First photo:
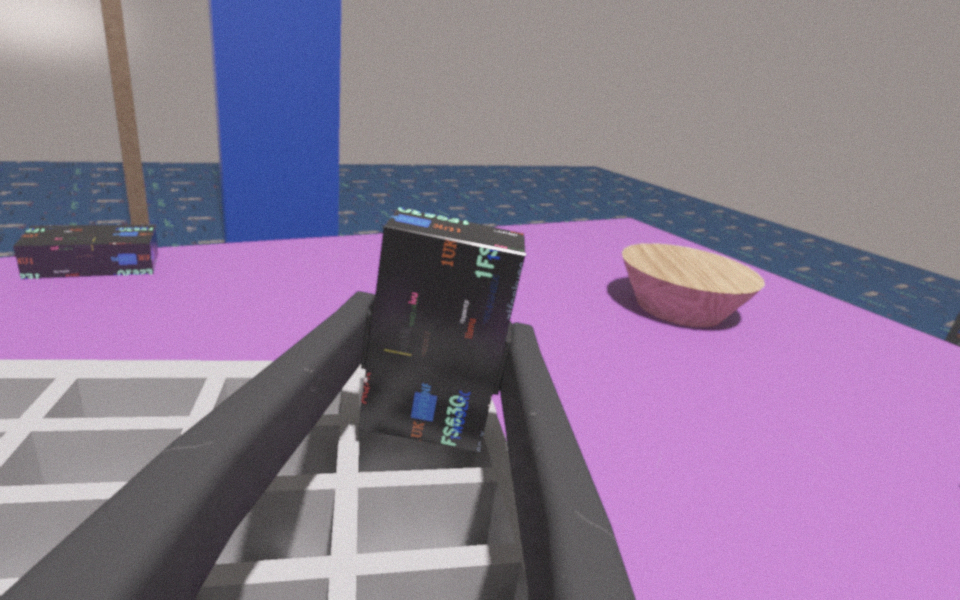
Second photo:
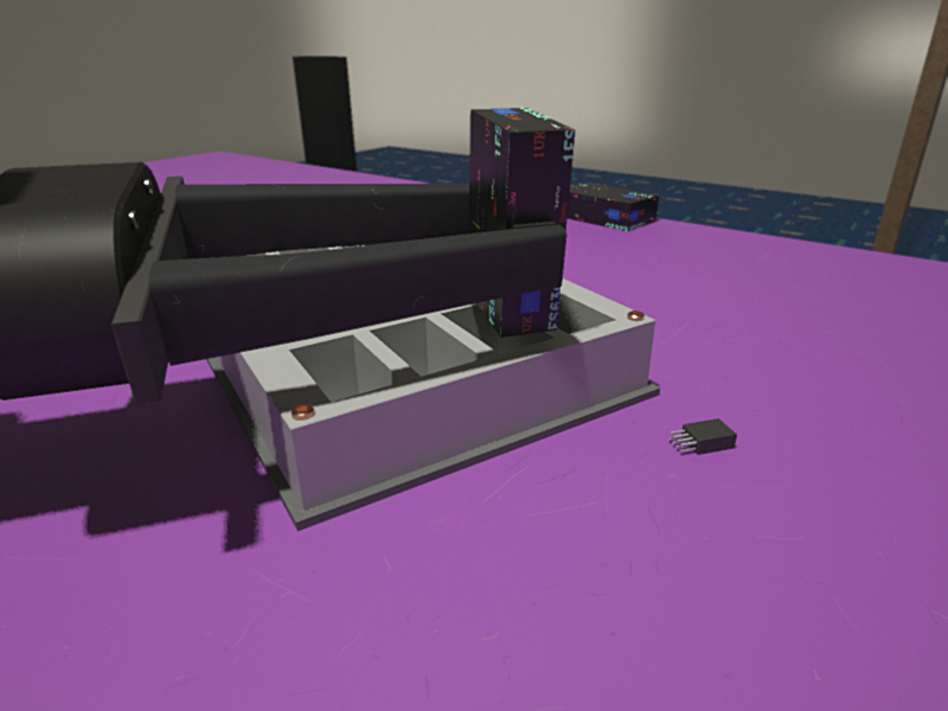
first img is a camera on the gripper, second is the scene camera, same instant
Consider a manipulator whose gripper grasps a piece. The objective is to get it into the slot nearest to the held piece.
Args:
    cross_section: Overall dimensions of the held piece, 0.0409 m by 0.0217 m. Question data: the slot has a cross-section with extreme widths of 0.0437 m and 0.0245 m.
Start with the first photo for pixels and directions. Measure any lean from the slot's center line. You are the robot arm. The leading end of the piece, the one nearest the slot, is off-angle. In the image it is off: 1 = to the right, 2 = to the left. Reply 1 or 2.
2

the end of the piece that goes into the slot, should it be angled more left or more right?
right

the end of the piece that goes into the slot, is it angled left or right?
left

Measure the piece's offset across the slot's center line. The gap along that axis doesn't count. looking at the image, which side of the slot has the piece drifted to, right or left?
left

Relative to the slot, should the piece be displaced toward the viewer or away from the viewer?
Toward the viewer

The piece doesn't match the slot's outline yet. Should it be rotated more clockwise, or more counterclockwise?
It should be rotated more counterclockwise.

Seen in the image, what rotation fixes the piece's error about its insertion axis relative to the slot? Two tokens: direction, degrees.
anticlockwise 14
